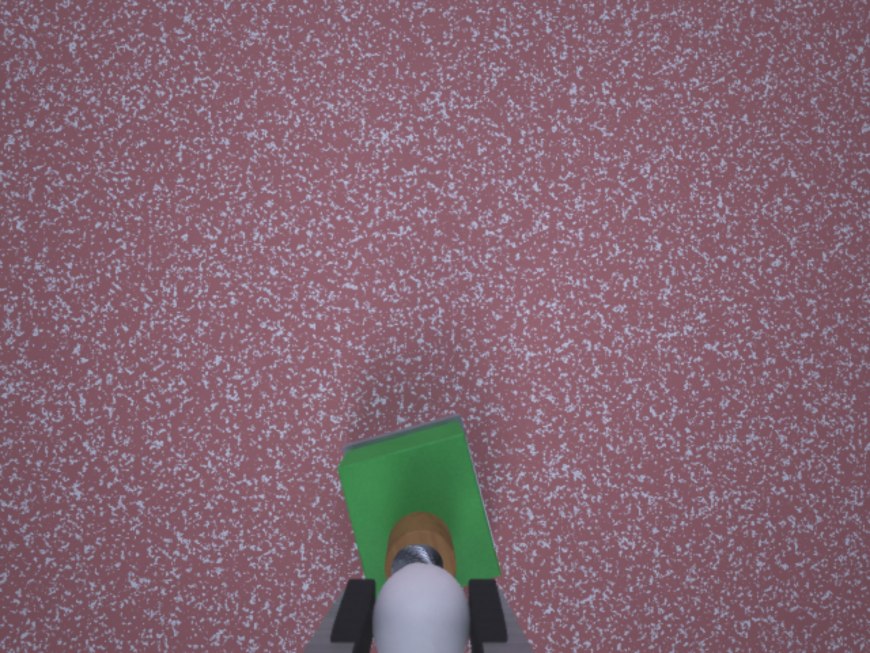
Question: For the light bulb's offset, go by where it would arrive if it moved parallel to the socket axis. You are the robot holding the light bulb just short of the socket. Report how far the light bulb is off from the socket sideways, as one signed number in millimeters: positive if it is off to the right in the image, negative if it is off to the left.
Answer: -2 mm

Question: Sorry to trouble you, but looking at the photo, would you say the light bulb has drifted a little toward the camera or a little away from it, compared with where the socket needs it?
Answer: toward

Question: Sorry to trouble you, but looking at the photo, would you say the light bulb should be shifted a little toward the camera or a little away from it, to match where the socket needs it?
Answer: away

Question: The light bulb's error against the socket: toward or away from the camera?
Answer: Toward

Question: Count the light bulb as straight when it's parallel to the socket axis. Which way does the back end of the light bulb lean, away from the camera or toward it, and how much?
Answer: Toward the camera, 4 degrees.

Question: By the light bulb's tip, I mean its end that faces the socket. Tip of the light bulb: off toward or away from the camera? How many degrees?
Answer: Away, 4°

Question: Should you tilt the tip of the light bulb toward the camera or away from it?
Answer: toward

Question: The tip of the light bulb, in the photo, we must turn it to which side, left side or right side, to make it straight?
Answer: right

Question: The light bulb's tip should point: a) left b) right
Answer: b
